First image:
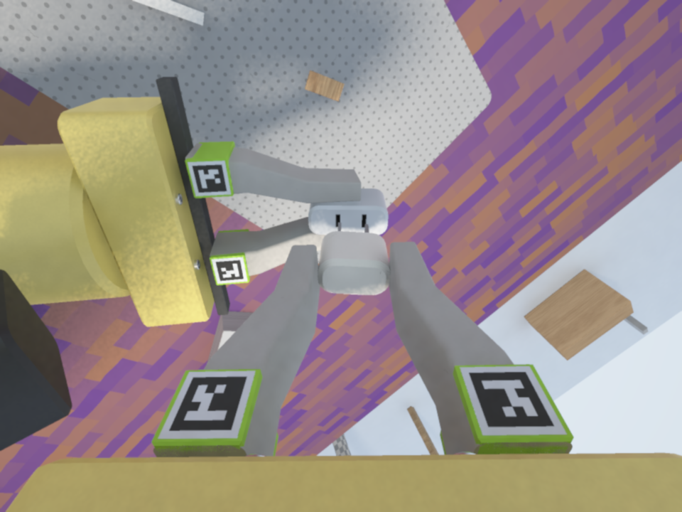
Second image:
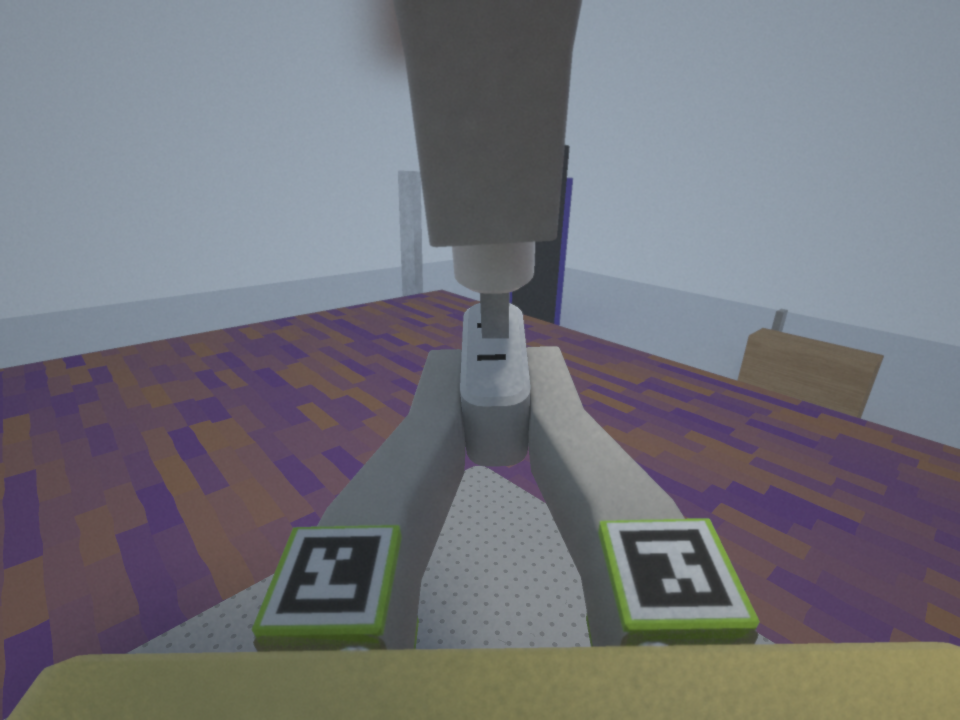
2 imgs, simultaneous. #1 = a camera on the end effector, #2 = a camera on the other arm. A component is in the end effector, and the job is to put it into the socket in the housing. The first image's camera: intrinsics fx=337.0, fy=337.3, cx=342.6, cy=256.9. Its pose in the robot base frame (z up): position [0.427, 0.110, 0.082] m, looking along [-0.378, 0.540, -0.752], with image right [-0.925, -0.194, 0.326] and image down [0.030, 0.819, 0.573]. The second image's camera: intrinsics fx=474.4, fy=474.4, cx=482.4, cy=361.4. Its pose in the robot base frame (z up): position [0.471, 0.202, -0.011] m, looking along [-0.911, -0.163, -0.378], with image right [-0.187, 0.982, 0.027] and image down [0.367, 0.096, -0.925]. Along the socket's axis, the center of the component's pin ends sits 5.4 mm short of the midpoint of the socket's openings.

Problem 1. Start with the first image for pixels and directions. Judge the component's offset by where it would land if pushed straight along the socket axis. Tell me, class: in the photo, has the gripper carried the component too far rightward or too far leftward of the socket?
It has carried it too far rightward.
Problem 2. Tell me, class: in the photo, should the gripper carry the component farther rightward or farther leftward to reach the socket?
It should carry it farther leftward.
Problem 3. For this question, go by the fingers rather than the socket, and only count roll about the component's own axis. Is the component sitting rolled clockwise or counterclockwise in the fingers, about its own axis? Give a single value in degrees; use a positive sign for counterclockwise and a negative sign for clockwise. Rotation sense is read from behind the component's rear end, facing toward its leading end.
-5.5
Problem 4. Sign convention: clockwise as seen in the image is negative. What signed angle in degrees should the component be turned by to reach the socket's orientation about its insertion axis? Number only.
2.8
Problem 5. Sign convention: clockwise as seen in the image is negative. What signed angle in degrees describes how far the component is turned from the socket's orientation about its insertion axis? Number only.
-2.8
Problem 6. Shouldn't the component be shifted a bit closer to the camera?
Yes
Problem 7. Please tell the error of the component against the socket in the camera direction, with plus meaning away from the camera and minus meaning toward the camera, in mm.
+1.5 mm
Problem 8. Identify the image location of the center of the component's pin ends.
[352, 228]
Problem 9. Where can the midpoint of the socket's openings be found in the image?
[351, 220]
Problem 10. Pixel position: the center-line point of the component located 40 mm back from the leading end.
[354, 279]
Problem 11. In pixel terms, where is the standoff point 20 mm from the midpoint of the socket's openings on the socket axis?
[351, 241]
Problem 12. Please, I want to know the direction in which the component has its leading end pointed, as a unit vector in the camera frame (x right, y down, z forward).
[0.01, -0.55, 0.84]
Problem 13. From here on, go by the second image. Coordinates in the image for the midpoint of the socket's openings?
[491, 340]
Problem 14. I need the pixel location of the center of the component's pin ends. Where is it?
[496, 321]
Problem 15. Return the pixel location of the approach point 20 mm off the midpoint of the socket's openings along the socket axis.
[488, 270]
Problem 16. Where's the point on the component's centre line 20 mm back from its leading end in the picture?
[494, 246]
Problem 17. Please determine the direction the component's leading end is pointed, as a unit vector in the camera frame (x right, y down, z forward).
[0.04, 0.74, 0.67]
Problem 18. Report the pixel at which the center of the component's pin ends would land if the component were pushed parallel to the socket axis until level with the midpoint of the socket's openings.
[496, 338]
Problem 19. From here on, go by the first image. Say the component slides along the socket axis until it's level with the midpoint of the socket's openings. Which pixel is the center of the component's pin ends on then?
[352, 223]
